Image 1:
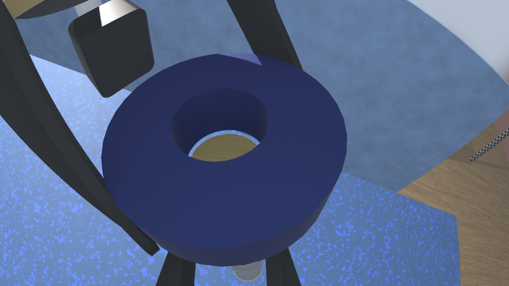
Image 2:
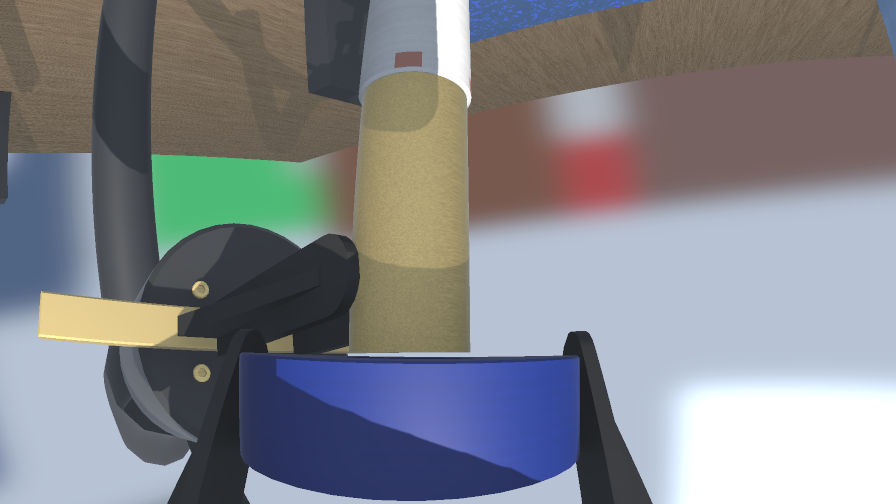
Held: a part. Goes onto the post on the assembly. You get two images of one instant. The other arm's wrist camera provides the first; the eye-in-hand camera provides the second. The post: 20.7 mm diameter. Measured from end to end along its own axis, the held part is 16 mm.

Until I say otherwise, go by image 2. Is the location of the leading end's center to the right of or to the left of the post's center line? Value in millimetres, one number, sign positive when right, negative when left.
0.0

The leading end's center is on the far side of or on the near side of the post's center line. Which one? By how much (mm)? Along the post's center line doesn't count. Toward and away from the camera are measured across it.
0.2 mm to the far side

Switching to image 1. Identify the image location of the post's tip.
(226, 162)

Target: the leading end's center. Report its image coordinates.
(226, 161)

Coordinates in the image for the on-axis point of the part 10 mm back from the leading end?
(221, 137)

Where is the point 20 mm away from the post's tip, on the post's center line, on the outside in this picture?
(216, 109)

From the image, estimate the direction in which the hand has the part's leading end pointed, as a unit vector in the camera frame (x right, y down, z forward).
[0.00, 0.61, 0.79]

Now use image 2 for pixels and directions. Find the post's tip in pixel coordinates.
(409, 352)

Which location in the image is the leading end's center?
(409, 358)

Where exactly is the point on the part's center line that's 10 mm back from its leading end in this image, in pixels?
(409, 416)

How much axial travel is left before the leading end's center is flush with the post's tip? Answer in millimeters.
1.0 mm

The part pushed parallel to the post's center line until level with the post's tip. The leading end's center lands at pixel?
(409, 352)

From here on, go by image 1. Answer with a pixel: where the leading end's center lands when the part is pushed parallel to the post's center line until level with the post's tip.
(226, 163)
